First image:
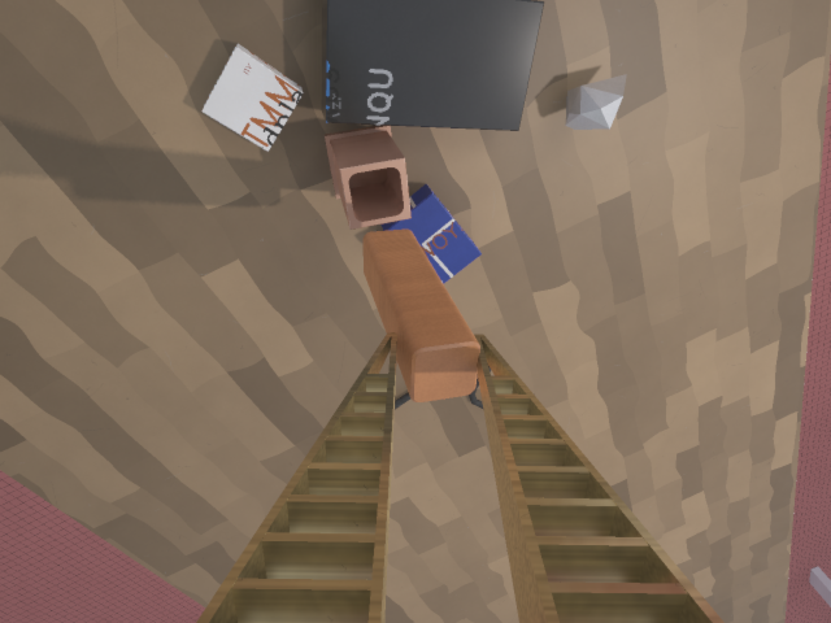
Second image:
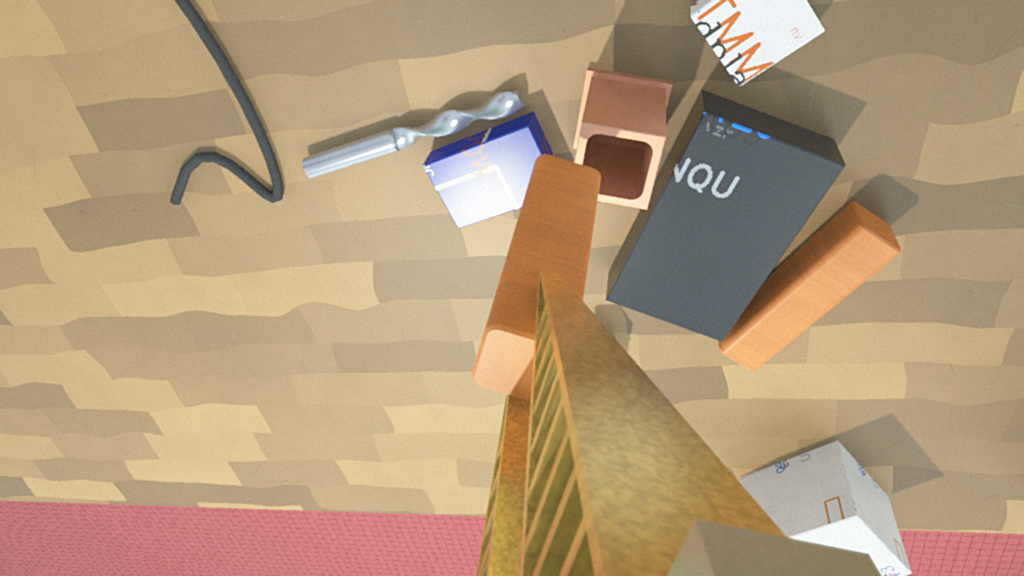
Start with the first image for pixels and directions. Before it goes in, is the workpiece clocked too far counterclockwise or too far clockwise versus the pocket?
clockwise
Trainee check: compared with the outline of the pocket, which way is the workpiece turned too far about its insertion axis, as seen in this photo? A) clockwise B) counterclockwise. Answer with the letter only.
A
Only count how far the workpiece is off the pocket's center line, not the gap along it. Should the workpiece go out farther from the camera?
No
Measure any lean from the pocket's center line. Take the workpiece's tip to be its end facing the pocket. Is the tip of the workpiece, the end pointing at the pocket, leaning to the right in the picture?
No
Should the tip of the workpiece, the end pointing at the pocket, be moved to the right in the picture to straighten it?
Yes
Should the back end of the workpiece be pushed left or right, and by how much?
Left, 2°
